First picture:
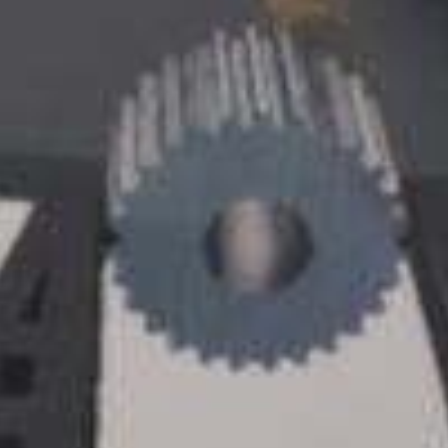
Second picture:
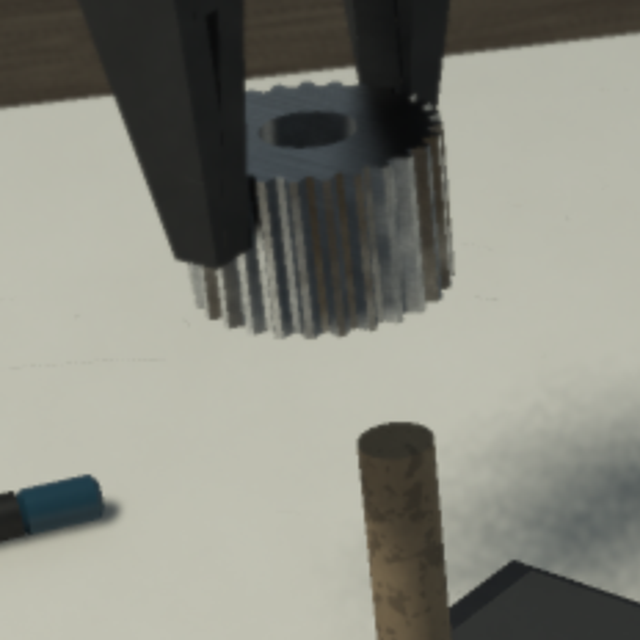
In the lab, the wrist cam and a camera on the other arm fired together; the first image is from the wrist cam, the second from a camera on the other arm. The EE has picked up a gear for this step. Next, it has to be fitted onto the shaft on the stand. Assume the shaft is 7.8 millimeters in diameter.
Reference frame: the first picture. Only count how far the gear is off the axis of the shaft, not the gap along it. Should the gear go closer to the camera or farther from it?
Farther
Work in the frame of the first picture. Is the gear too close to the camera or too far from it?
Too close
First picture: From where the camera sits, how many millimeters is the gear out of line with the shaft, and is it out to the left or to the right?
8 mm, to the left
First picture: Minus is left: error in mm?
-8 mm
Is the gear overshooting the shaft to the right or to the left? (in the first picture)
left
